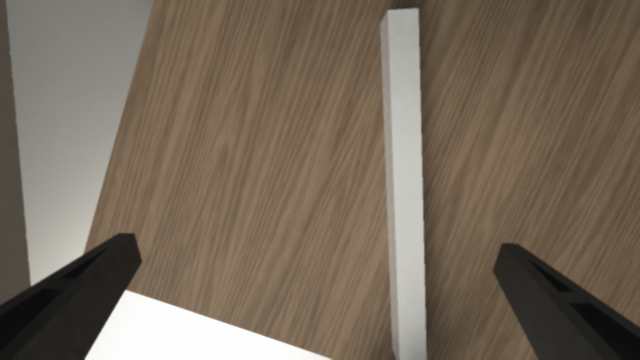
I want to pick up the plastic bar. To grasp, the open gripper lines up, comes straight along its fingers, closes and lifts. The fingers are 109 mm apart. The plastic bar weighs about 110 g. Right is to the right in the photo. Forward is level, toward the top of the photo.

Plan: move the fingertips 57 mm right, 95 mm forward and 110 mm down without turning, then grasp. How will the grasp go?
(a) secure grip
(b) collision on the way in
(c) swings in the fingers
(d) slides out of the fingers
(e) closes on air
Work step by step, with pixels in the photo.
Open fingertips: (323, 28) and (510, 33)
Their height above the table: 40 mm
Way in: clear.
Between the pads: nothing. They close 11 mm short of it.
Answer: e

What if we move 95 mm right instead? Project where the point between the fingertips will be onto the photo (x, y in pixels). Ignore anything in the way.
(630, 252)

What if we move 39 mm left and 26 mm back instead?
(193, 331)

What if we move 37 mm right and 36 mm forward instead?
(445, 134)

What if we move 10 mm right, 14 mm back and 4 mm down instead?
(347, 290)
